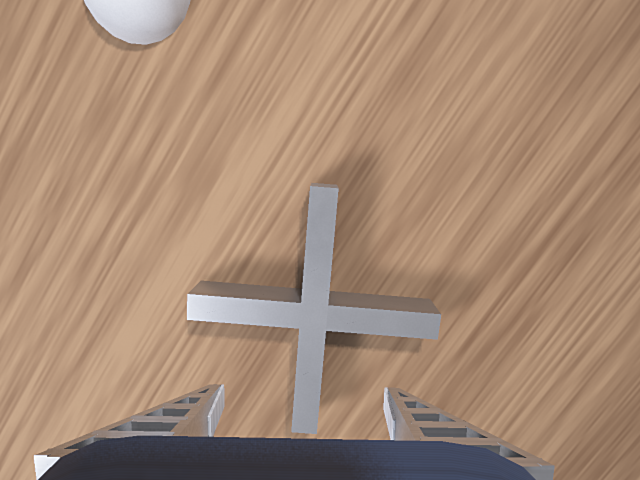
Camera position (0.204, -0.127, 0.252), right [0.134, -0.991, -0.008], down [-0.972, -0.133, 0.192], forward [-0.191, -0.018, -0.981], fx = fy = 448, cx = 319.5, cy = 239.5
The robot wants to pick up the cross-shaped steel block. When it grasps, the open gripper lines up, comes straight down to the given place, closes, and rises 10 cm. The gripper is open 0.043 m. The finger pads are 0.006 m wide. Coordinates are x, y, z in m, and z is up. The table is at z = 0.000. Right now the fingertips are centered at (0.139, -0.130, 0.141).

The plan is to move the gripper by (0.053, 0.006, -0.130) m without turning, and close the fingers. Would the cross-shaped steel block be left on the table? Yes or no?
Yes

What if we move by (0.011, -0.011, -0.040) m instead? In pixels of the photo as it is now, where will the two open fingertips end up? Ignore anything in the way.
(282, 311) and (403, 313)

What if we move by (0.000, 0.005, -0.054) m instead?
(241, 319) and (351, 321)

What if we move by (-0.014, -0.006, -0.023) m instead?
(254, 399) and (386, 402)

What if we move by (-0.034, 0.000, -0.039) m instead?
(238, 423) and (354, 425)

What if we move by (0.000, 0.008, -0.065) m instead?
(239, 309) and (343, 311)

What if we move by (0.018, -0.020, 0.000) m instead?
(305, 344) and (469, 347)
